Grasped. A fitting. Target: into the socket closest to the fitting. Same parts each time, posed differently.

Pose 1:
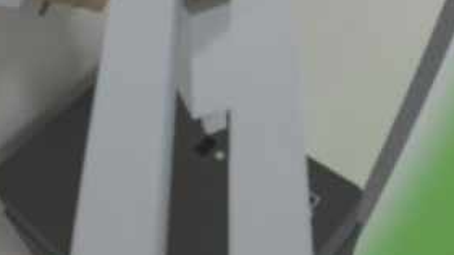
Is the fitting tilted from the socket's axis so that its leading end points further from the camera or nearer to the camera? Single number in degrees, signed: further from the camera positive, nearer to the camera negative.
-1

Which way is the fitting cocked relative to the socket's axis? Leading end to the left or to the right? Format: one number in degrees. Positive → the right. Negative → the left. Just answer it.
-2

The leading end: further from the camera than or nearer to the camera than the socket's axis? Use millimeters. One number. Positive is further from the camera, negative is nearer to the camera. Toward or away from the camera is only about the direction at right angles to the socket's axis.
-2.5

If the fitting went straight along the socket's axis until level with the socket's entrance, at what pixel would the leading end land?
(217, 153)

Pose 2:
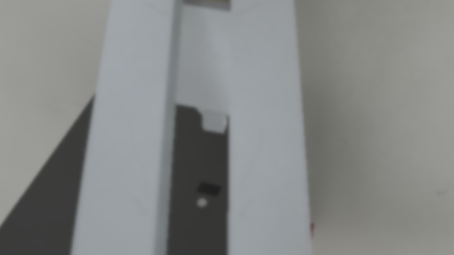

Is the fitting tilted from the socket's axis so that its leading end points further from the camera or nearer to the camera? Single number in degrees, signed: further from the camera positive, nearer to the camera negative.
10

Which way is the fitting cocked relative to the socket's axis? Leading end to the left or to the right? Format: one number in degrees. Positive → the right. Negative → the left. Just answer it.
-2

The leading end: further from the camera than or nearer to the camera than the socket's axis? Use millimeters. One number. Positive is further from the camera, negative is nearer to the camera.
4.0

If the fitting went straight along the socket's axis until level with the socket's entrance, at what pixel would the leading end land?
(220, 174)

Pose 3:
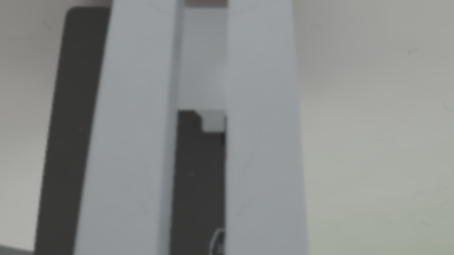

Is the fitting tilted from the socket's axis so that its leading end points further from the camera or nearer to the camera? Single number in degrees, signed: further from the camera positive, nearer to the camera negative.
-11

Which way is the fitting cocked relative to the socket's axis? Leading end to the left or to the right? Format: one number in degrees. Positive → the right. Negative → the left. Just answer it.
0

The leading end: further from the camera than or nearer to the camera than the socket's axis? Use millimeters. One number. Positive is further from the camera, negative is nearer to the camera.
2.7

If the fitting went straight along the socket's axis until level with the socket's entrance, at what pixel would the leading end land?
(214, 127)

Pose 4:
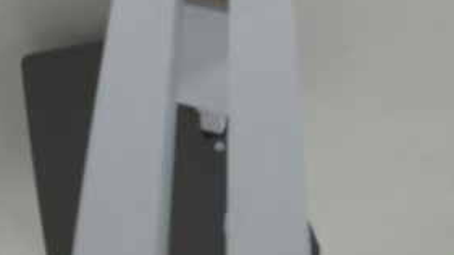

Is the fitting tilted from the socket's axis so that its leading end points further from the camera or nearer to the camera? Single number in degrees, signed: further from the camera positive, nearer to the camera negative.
0

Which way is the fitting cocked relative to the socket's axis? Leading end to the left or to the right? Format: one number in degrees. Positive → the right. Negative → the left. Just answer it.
0

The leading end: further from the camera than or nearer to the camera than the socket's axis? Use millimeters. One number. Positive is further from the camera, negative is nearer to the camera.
-1.1

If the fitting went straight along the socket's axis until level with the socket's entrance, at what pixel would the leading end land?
(213, 135)

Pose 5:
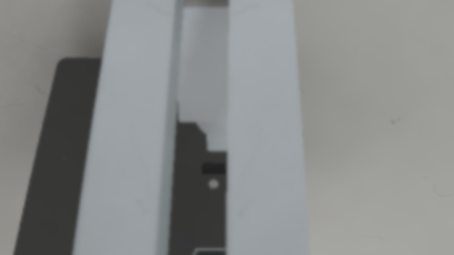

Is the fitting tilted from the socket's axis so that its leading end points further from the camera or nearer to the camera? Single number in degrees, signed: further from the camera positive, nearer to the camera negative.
-2

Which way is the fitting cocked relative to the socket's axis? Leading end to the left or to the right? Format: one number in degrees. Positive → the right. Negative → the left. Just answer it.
1

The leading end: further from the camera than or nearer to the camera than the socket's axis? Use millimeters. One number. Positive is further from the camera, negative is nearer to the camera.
-0.1

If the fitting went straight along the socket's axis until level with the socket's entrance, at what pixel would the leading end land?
(219, 168)

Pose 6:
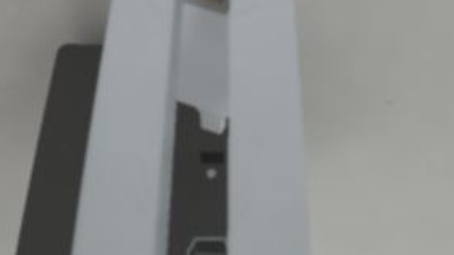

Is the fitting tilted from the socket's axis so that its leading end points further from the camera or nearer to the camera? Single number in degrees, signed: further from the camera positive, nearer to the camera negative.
0

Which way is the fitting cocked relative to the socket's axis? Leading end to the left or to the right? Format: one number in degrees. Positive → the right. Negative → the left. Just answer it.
0

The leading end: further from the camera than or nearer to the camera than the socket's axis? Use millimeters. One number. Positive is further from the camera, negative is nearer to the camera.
2.1

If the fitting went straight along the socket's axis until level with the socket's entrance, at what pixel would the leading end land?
(214, 149)

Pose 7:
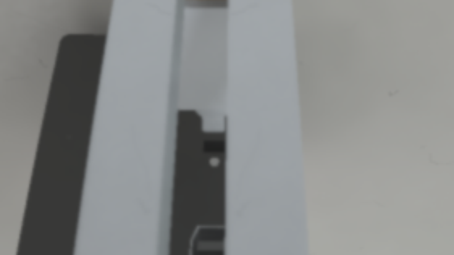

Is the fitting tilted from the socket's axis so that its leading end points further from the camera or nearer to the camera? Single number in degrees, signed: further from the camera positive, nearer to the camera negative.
0

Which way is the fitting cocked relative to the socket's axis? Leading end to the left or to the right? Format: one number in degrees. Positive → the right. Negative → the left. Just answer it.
0

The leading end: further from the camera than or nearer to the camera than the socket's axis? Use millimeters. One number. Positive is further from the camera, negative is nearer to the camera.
0.0

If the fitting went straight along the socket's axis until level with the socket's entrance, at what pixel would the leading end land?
(214, 146)
